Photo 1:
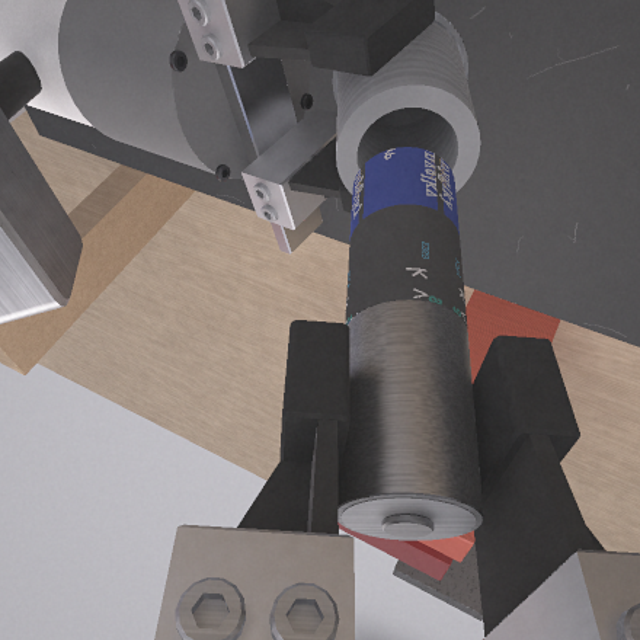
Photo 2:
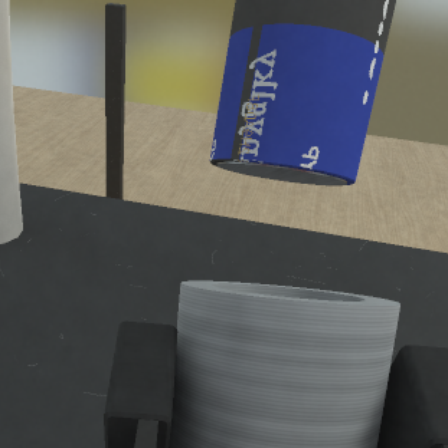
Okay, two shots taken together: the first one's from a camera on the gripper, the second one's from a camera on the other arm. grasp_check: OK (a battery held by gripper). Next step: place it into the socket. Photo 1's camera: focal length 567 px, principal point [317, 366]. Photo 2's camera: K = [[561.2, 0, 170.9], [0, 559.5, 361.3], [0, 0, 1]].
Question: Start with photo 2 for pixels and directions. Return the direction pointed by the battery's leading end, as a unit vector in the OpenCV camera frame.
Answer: [-0.15, 0.96, 0.25]
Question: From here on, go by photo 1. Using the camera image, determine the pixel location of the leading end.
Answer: [403, 189]
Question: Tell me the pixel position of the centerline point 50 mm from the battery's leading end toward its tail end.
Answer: [406, 398]
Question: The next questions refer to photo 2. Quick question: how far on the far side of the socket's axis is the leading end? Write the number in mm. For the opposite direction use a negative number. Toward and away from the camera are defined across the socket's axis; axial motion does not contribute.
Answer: -2.1
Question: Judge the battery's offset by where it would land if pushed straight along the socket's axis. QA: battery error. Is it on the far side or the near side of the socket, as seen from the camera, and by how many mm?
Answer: Near side, 2.1 mm
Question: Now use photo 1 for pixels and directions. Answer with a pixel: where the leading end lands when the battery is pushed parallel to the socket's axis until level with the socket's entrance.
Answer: [399, 143]
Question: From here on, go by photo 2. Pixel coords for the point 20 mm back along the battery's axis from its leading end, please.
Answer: [310, 22]
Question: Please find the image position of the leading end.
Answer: [280, 175]
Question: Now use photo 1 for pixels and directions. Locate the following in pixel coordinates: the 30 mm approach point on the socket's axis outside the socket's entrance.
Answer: [416, 242]
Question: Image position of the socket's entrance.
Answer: [407, 155]
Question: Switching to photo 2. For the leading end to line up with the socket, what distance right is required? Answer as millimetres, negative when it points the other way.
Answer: 3.0
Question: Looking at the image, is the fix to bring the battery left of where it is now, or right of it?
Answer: The fix is to bring it right.
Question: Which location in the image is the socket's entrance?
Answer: [286, 291]
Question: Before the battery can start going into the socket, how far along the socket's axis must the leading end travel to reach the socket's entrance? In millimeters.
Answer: 16.8 mm
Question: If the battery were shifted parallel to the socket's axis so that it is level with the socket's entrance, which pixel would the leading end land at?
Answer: [267, 290]
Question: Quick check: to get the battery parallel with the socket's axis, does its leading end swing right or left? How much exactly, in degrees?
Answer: Right, 4 deg
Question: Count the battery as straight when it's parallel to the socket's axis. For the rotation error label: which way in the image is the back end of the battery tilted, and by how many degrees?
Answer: Right, 4°
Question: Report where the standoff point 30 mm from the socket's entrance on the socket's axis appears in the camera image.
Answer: [313, 82]
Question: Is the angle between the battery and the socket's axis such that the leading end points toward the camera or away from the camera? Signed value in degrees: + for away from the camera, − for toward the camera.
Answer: 2
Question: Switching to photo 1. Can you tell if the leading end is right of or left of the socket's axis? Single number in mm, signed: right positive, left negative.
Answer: -1.5
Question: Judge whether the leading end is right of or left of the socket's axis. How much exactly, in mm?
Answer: Left, 1.5 mm
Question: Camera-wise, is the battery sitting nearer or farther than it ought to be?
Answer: nearer
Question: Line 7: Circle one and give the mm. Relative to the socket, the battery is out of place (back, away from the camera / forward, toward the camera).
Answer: Forward, toward the camera, 3.3 mm
